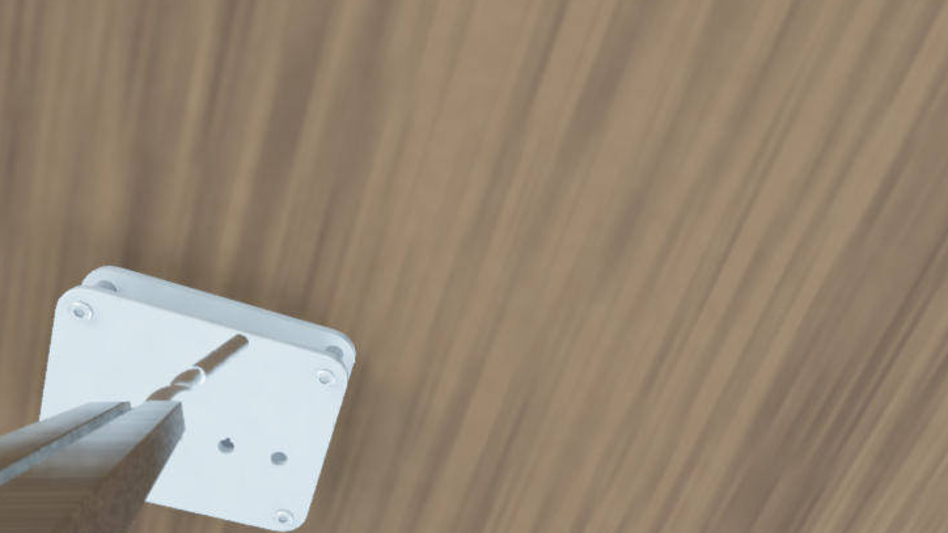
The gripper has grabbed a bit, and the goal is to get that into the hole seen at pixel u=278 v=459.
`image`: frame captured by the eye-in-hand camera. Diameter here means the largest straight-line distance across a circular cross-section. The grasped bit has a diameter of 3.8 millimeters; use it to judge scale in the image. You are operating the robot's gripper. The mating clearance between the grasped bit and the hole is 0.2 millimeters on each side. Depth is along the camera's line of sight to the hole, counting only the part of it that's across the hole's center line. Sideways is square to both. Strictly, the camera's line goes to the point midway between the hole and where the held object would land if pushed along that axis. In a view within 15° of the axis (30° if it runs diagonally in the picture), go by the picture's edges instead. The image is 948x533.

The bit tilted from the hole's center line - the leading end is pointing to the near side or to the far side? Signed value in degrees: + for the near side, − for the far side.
-5
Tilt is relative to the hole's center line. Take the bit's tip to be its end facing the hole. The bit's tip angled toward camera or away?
away
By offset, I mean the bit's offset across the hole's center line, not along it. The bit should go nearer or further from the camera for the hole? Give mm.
Further, 35.3 mm.
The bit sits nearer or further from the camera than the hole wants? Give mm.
Nearer, 35.3 mm.
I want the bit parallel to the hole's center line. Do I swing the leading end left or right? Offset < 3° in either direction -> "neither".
left
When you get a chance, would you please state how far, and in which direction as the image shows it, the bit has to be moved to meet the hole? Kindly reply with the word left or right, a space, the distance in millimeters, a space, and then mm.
right 19.2 mm
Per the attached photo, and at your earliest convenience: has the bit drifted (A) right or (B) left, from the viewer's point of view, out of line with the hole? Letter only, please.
B
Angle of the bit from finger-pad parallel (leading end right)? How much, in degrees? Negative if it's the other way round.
0
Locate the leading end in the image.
[240, 342]
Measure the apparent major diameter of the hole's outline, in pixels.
17
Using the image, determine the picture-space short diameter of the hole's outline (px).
14
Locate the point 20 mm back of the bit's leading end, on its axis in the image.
[201, 370]
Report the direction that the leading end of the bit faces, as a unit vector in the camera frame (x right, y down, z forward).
[-0.01, -0.27, 0.96]
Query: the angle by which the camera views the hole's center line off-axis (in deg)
35
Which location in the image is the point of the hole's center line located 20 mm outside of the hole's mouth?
[259, 507]
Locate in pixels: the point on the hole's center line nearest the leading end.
[264, 495]
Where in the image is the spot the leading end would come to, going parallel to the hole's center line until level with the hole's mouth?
[257, 314]
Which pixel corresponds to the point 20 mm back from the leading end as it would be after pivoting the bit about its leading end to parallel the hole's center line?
[213, 385]
